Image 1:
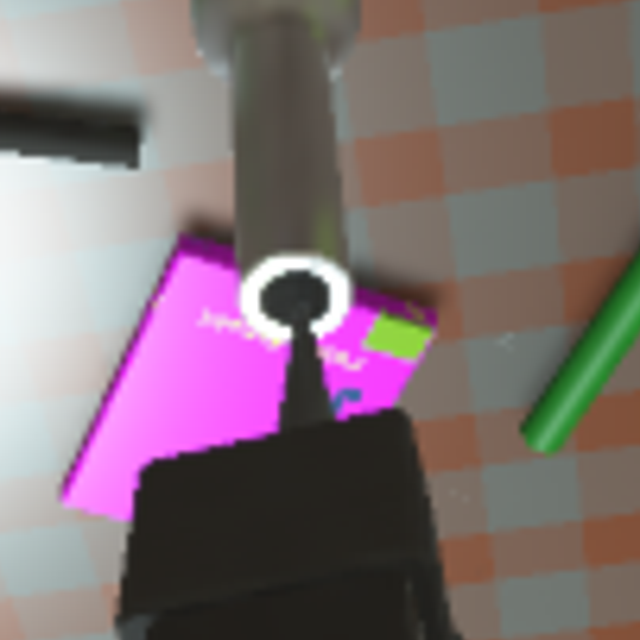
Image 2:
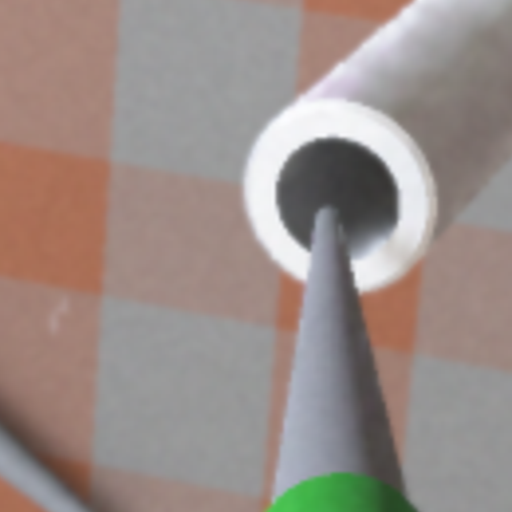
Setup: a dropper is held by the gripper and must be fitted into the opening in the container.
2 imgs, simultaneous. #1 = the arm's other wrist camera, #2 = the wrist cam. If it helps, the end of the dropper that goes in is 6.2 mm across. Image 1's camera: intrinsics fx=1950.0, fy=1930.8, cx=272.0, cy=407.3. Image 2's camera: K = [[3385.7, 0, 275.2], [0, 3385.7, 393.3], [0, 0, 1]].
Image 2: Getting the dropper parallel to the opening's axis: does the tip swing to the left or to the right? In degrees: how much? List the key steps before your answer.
Tip at (328, 218)
30 mm back along its center line: (338, 457)
If it were straight, that would be at (125, 416)
The difference has a component of 202.5 px to the right
At about 21.91 px/mm, that's 202.5 / 21.91 = 9.2 mm
Its back end leans asin(9.2 / 30) = 18° that way, so its tip points to the left
Final answer: Right, 18°
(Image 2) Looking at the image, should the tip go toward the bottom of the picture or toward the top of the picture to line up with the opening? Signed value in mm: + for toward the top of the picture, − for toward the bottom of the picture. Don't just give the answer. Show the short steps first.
Tip at (328, 218), opening at (337, 199)
Gap along the axis ≈ 1.5 mm
Pushed straight in, it lands at (336, 210)
Its miss has a component of 10.6 px toward the bottom of the picture
Scale that way ≈ 18.41 px/mm
Offset = 10.6 / 18.41 = 0.6 mm
Final answer: +0.6
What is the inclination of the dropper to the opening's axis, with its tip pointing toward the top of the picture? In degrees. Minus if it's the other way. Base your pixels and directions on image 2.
+3
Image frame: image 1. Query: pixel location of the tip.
(302, 308)
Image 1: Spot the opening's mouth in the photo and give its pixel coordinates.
(295, 299)
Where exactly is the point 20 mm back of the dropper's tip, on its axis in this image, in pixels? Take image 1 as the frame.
(305, 393)
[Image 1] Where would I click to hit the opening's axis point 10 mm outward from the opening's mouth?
(299, 370)
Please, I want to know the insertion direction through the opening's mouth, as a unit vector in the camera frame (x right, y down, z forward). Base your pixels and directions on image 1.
[-0.03, -0.66, 0.75]
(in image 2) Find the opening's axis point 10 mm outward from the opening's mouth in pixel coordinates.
(278, 257)
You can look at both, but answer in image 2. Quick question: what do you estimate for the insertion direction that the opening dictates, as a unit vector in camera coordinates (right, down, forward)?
[0.31, -0.33, 0.89]
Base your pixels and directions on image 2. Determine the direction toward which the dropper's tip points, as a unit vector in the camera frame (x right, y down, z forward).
[0.00, -0.39, 0.92]
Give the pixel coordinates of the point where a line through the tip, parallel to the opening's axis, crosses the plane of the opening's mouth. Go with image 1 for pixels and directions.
(301, 298)
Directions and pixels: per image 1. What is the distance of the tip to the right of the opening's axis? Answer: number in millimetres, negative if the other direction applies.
+0.6
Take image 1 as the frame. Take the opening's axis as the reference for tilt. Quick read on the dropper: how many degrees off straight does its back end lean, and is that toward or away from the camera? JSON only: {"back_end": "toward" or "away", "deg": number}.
{"back_end": "toward", "deg": 18}
